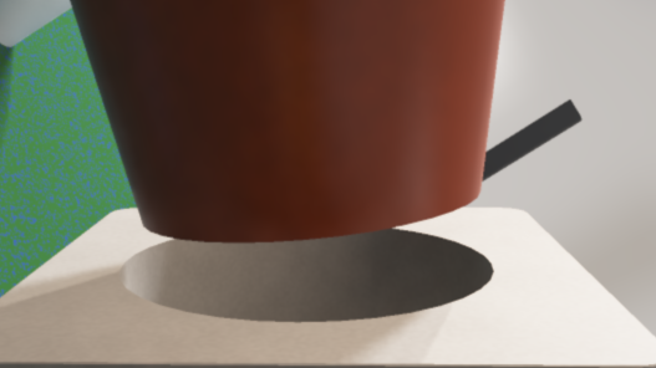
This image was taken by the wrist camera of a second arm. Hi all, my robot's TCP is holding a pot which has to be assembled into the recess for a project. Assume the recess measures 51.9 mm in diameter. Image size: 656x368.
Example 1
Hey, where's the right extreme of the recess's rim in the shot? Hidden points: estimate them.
(489, 260)
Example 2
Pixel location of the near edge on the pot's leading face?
(311, 239)
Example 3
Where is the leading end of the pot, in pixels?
(310, 200)
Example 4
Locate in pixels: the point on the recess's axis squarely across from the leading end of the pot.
(306, 197)
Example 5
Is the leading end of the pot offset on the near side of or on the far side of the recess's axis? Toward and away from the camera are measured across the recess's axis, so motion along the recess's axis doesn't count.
Near side
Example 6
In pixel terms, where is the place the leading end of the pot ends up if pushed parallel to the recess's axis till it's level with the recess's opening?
(310, 266)
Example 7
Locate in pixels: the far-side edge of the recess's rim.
(306, 223)
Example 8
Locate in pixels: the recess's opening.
(306, 262)
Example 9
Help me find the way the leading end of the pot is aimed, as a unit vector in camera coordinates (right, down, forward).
[0.09, 0.94, 0.34]
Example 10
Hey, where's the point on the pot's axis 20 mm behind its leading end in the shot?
(295, 45)
